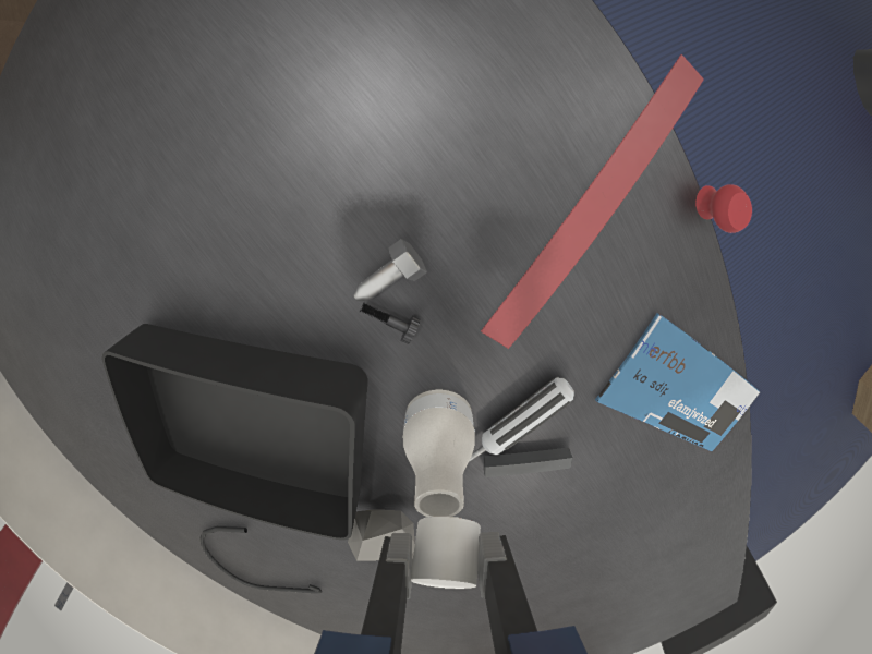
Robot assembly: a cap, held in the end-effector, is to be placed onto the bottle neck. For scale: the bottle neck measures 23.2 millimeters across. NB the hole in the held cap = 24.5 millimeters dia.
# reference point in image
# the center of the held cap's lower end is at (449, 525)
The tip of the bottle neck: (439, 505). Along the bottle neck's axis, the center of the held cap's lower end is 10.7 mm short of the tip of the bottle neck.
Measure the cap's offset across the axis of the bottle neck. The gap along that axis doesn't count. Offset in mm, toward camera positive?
-1 mm

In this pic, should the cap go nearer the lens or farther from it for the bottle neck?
Nearer

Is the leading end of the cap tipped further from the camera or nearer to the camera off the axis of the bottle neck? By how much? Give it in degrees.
17 deg nearer

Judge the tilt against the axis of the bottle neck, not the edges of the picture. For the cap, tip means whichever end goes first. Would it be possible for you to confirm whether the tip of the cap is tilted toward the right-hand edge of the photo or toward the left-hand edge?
It is tilted toward the right-hand edge.

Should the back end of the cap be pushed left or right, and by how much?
Right, 6°

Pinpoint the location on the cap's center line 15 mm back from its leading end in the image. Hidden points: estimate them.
(446, 556)

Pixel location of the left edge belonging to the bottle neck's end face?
(415, 505)

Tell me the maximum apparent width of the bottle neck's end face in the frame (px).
47

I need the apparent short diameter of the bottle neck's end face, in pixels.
27

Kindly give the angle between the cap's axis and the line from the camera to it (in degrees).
74

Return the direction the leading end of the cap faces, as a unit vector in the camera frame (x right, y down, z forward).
[0.11, -0.67, 0.74]

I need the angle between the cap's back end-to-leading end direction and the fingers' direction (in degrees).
43

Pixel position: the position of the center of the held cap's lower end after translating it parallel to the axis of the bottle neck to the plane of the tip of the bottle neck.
(448, 507)

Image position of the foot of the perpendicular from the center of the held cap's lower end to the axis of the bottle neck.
(439, 523)
